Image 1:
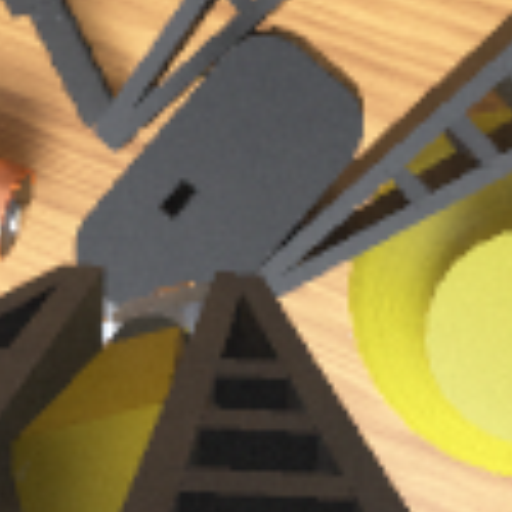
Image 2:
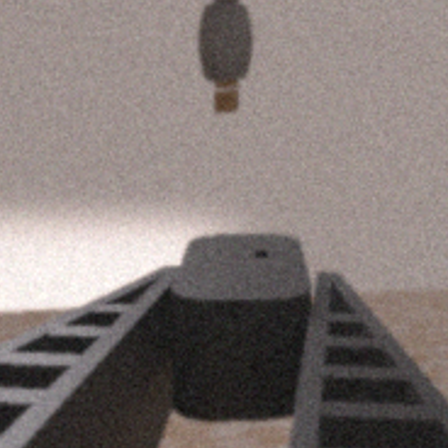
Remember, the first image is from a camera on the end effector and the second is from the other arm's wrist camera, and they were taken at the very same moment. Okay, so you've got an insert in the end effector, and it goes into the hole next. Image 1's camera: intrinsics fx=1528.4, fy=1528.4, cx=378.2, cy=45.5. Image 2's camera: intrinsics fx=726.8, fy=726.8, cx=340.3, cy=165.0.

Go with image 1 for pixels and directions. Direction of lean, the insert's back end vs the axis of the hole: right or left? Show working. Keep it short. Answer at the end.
Tip at [176, 294]
50 mm back along its center line: [124, 421]
If it were straight, that would be at [80, 473]
The difference has a component of 43.7 px right
At about 15.57 px/mm, that's 43.7 / 15.57 = 2.8 mm
Its back end leans asin(2.8 / 50) = 3° that way, so its tip points left
So: Right
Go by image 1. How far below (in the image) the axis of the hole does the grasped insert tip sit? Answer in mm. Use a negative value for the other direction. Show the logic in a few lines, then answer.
Tip at [176, 294], hole at [178, 199]
Gap along the axis ≈ 21.6 mm
Pushed straight in, it lands at [200, 249]
Its miss has a component of 50.4 px down in the image
Scale that way ≈ 8.92 px/mm
Offset = 50.4 / 8.92 = 5.7 mm
So: 5.7
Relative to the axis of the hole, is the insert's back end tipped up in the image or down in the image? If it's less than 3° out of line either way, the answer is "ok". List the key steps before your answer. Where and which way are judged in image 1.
Tip at [176, 294]
50 mm back along its center line: [124, 421]
If it were straight, that would be at [80, 473]
The difference has a component of 50.2 px up in the image
At about 15.24 px/mm, that's 50.2 / 15.24 = 3.3 mm
Its back end leans asin(3.3 / 50) = 4° that way, so its tip points down in the image
So: Up
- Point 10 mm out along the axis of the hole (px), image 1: [166, 215]
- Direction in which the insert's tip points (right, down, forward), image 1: [-0.06, 0.00, 1.00]
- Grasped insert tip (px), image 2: [226, 111]
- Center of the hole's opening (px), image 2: [261, 254]
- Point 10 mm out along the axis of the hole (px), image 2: [262, 190]
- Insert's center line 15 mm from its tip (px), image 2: [226, 11]
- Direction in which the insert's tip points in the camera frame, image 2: [-0.04, 0.97, 0.22]
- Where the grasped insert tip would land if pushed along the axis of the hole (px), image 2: [225, 250]
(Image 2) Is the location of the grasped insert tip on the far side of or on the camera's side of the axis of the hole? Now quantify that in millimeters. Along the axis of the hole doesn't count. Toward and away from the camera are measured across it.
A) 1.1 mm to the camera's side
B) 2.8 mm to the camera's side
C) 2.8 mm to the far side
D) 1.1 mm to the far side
C
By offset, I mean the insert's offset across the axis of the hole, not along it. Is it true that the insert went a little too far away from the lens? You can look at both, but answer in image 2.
Yes
